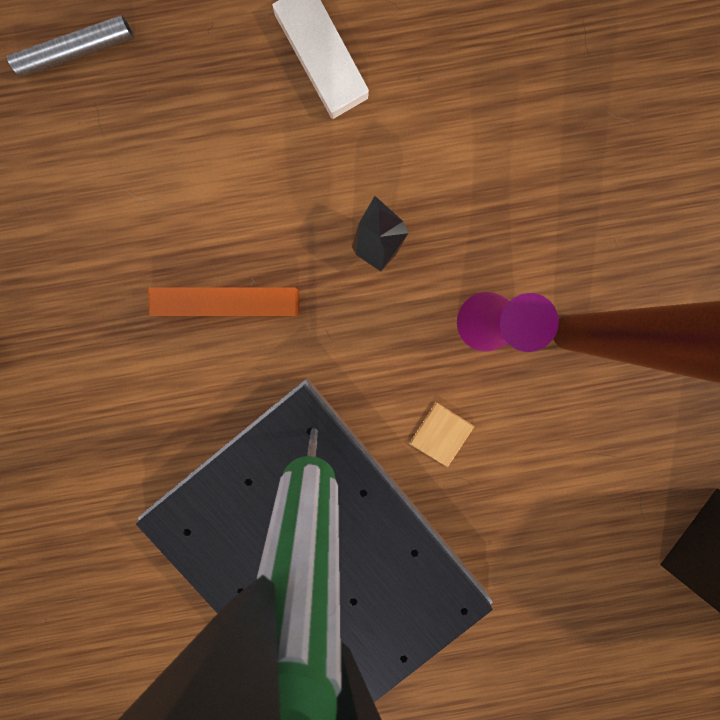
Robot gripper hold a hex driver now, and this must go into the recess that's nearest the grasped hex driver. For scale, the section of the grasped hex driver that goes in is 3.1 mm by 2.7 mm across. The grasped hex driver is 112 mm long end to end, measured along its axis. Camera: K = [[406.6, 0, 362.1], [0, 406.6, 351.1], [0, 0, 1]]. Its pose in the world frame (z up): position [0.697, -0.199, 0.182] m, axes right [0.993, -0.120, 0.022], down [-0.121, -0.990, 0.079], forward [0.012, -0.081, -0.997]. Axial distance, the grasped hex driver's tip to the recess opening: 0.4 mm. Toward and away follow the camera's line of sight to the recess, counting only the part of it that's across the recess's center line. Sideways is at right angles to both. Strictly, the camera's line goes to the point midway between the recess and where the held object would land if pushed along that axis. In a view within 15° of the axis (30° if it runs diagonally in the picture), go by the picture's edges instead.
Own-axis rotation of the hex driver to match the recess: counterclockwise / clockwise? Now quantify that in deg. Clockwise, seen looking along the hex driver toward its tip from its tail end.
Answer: Hard to tell from this view: probably between 13° clockwise and 20° counterclockwise. I'd look again from closer, or from another side.
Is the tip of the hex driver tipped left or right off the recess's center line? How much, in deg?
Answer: left, 6°
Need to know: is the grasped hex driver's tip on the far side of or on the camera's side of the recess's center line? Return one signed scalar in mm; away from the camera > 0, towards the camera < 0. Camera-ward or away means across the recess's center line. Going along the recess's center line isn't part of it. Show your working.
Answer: Tip at (314, 431), recess at (310, 431)
Gap along the axis ≈ 0.4 mm
Pushed straight in, it lands at (314, 430)
Its miss has a component of 2.0 px towards the camera
Scale that way ≈ 2.31 px/mm
Offset = 2.0 / 2.31 = 0.9 mm
Final answer: -0.9
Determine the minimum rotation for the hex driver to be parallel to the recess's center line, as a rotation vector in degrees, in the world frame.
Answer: [-10, -1, 0]
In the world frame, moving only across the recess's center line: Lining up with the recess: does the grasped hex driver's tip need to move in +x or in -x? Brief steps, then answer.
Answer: Move right ≈ -1.3 mm, along [0.89, -0.46, 0.00]
Move away from the camera ≈ 0.9 mm, along [-0.46, -0.89, 0.00]
x: -1.3 × 0.89 + 0.9 × -0.46 = -1.6 mm
Final answer: -x
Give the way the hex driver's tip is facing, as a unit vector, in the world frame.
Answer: [-0.03, 0.17, -0.99]
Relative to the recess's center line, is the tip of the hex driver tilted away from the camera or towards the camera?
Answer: towards
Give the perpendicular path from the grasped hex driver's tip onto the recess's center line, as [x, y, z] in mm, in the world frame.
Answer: [-1.6, -0.1, 0.0]
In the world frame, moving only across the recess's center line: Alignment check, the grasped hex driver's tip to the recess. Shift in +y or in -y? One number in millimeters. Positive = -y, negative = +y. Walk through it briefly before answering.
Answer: Move right ≈ -1.3 mm, along [0.89, -0.46, 0.00]
Move away from the camera ≈ 0.9 mm, along [-0.46, -0.89, 0.00]
y: -1.3 × -0.46 + 0.9 × -0.89 = -0.2 mm
Final answer: 0.2
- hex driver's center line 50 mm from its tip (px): (306, 501)
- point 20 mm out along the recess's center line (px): (305, 446)
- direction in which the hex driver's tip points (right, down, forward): [-0.07, -0.24, 0.97]
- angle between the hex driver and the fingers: 0°
